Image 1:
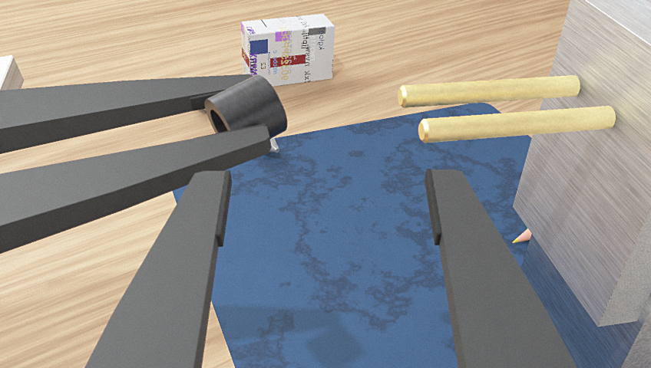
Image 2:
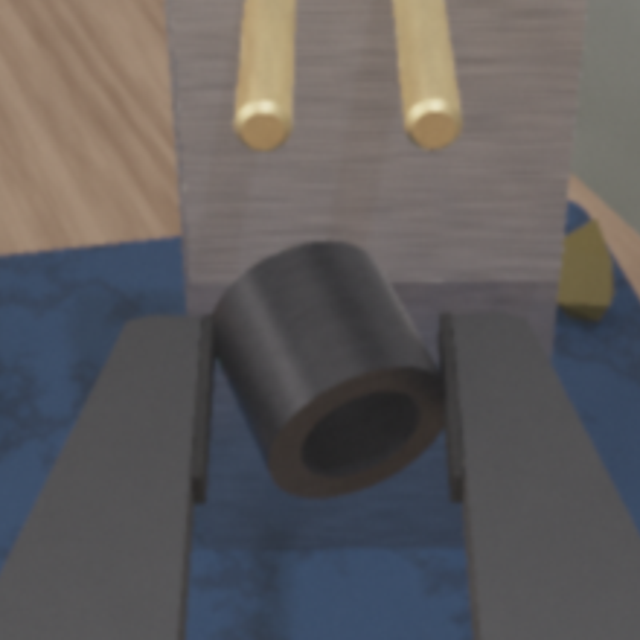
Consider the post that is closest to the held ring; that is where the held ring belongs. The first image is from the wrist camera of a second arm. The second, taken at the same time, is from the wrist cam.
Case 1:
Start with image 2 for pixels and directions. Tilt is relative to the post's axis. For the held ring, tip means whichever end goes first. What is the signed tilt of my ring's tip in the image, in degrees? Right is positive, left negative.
-22°
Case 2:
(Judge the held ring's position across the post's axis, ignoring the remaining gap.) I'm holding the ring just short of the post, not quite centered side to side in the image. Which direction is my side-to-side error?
Rightward.
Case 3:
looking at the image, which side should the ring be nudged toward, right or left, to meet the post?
left
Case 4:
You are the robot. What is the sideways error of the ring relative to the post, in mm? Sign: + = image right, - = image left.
+4 mm
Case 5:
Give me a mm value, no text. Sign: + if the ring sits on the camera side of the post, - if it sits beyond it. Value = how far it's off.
4
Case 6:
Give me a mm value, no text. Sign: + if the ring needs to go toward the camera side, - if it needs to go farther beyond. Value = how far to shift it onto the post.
-4
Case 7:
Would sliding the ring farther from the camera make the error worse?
No
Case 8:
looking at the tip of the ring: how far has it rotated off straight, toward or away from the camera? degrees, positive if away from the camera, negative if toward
-13°
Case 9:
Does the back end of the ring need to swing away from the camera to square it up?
No
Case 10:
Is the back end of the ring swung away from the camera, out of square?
Yes
